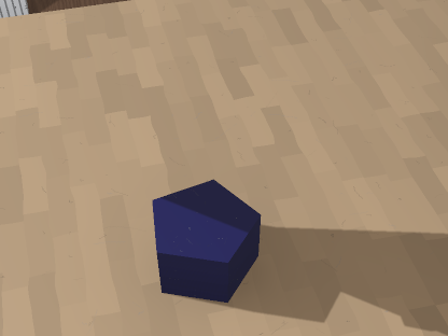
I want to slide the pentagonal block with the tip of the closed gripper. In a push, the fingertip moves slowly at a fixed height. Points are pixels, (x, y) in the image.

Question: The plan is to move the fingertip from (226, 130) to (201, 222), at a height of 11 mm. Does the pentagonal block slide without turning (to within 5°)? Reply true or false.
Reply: true
